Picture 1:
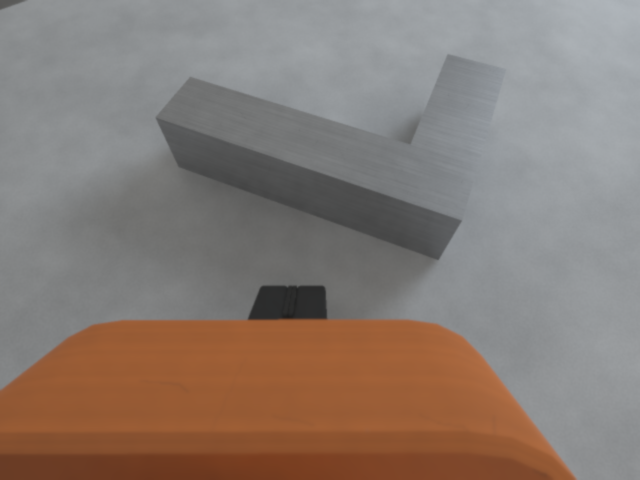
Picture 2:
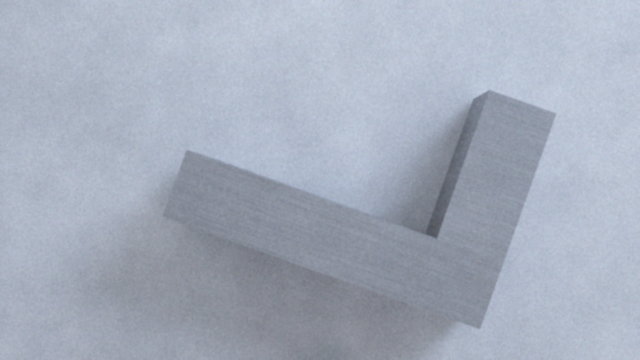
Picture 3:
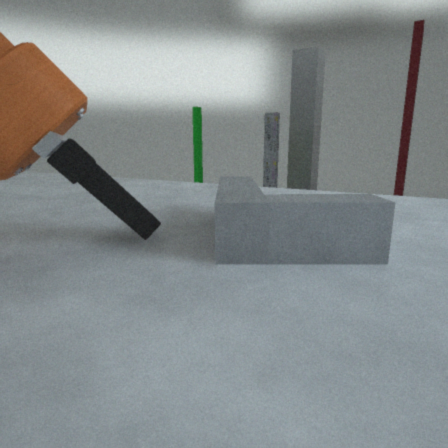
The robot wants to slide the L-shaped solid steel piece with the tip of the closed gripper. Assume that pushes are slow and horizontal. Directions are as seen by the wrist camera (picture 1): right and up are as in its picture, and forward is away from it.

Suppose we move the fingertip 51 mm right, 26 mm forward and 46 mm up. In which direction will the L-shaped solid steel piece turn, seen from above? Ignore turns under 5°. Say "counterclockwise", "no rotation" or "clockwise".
counterclockwise
